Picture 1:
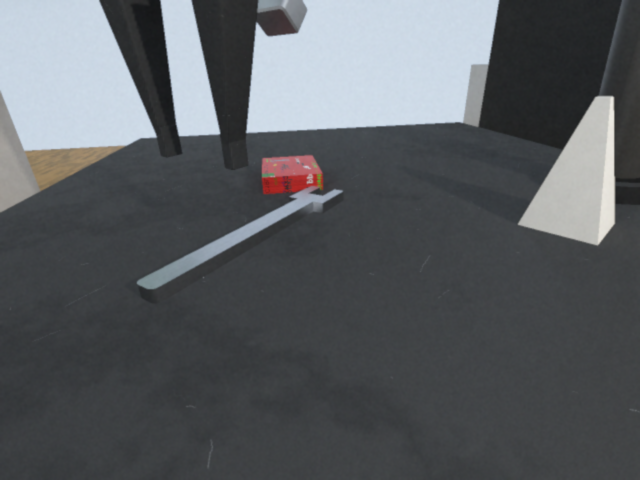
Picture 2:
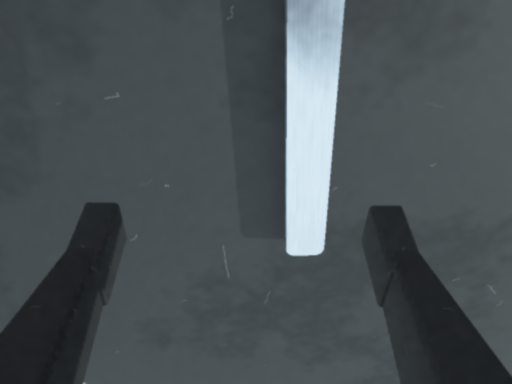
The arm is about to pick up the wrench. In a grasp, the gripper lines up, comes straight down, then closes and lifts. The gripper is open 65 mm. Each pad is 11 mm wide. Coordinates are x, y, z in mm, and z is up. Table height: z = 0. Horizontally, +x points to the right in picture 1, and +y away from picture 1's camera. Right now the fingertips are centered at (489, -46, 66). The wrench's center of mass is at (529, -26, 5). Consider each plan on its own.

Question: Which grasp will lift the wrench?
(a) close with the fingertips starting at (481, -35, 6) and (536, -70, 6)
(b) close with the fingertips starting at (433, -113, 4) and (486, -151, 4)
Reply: (a)

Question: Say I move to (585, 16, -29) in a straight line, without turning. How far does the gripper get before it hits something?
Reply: About 103 mm

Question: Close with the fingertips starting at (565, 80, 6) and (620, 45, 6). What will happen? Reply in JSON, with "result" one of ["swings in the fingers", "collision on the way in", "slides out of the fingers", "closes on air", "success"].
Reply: {"result": "collision on the way in"}

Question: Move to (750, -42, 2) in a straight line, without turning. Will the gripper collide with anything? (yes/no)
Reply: yes

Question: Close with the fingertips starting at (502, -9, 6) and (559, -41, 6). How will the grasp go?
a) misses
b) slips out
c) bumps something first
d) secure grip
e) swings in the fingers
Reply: d

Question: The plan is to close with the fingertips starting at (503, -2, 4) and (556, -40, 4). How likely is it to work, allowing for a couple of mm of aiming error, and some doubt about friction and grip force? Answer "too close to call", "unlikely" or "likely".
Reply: likely

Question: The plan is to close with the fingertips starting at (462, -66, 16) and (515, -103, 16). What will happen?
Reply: The fingers miss it, and close on air.

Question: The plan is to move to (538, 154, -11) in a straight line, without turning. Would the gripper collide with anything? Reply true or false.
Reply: true

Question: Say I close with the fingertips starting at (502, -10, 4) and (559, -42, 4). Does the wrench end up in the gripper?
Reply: Yes.
